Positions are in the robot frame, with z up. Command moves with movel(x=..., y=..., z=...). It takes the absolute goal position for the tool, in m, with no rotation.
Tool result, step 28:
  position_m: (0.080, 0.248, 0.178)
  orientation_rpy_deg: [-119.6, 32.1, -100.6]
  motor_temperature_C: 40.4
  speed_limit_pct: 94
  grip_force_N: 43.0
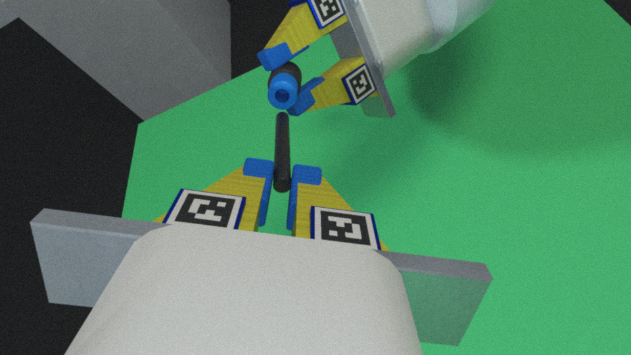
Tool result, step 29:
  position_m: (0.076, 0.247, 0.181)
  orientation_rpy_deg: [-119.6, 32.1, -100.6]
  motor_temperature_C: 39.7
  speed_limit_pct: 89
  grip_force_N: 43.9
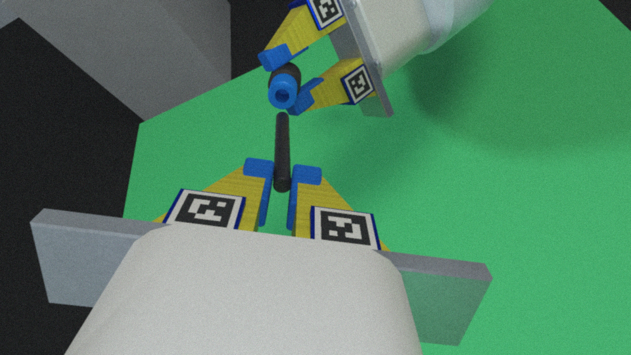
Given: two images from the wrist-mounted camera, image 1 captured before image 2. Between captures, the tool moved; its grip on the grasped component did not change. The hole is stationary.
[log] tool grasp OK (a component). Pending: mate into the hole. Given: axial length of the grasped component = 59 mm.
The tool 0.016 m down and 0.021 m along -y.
movel(x=0.076, y=0.226, z=0.165)
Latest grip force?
43.9 N
